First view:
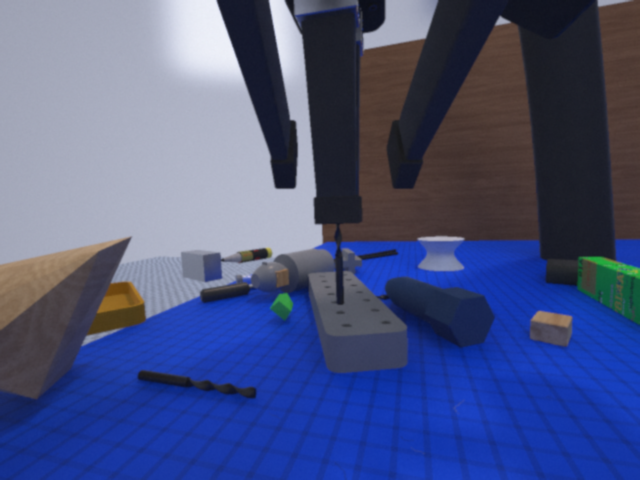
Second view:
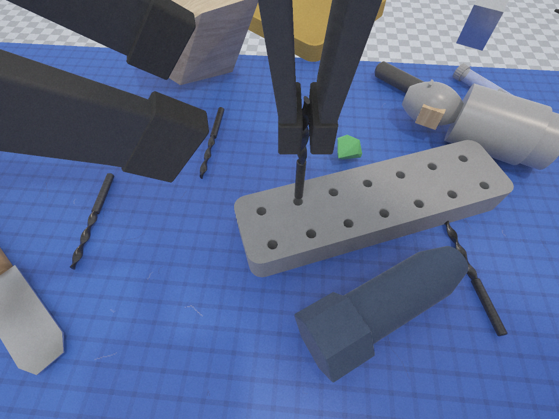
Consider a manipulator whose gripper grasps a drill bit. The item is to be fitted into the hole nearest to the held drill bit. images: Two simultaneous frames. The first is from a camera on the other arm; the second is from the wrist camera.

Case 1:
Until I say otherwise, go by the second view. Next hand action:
It's lined up and straight, so guide it straight in.
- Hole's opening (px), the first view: (340, 312)
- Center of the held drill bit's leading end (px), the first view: (340, 304)
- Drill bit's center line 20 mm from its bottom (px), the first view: (339, 268)
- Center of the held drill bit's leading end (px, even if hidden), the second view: (298, 196)
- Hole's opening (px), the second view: (298, 201)
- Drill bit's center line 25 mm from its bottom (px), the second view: (301, 163)
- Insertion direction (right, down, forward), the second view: [0.00, 0.53, 0.85]
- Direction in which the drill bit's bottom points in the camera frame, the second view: [0.00, 0.53, 0.85]
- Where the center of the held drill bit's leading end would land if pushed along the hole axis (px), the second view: (298, 201)
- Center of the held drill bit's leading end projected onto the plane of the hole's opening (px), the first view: (340, 312)
